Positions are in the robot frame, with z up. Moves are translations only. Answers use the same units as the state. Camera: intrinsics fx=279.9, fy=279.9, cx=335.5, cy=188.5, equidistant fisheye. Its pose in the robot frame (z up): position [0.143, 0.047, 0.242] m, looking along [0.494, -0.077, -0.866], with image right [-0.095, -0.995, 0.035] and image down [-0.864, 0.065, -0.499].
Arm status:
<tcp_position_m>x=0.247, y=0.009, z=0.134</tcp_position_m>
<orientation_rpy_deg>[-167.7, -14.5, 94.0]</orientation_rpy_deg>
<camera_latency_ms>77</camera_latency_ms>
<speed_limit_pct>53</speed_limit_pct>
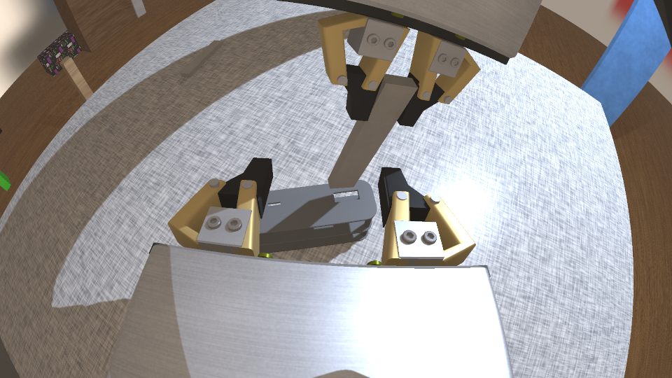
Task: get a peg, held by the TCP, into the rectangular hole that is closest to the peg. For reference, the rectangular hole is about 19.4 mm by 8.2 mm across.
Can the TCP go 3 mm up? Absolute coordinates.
x=0.247, y=0.009, z=0.137
